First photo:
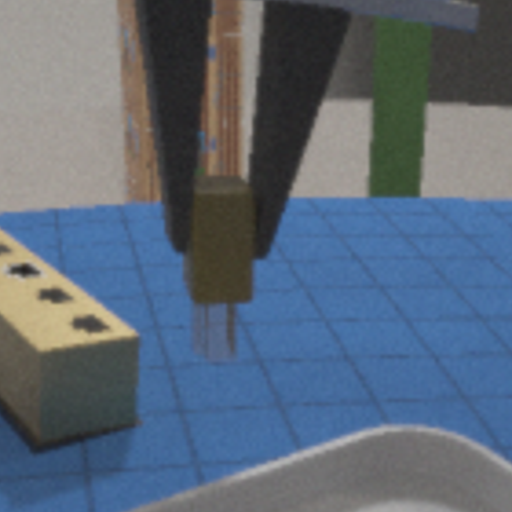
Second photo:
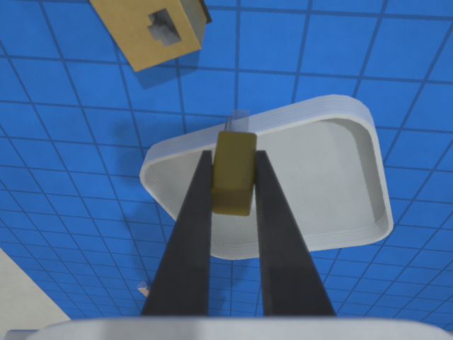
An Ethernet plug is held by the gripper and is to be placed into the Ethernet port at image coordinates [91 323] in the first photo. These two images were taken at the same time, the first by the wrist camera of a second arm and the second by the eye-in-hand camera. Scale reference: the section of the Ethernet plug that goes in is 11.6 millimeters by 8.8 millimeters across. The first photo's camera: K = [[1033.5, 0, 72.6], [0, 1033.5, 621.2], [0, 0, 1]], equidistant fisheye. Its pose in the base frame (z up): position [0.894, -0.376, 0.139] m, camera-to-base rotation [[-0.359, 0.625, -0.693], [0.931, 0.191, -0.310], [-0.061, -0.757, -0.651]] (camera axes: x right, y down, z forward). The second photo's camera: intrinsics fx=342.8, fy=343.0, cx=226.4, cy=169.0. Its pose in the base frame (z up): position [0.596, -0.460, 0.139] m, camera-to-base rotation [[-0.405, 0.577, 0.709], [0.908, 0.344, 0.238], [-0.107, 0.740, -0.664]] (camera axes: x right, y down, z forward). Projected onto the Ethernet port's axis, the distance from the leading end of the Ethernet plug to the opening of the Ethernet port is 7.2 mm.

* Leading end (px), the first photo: [217, 350]
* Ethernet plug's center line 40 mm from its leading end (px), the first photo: [218, 187]
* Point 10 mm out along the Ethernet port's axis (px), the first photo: [92, 288]
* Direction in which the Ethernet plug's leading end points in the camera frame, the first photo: [0.06, 0.76, 0.64]
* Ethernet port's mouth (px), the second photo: [165, 28]
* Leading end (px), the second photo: [240, 120]
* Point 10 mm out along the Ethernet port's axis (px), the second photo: [160, 41]
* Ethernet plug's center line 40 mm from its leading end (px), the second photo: [231, 200]
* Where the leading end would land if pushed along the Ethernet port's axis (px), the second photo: [240, 109]
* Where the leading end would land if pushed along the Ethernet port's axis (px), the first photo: [214, 378]

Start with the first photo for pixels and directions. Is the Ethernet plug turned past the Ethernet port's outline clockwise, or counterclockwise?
clockwise

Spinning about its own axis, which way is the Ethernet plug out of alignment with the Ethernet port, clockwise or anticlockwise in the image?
It's out clockwise.

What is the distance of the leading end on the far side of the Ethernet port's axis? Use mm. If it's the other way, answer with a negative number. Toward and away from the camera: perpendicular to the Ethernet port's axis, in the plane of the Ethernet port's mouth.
-29.9

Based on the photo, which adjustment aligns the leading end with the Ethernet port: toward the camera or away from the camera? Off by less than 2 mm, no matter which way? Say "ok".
Away

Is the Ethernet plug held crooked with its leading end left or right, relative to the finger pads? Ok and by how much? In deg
Right, 6°

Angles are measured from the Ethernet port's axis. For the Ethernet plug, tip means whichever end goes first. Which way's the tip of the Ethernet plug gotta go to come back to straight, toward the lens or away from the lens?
Toward

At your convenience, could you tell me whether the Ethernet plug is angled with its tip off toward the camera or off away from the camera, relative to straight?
Away

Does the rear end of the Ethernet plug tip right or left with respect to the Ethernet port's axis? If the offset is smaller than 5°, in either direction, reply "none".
none

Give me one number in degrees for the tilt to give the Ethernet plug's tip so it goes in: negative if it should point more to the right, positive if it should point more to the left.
+4°
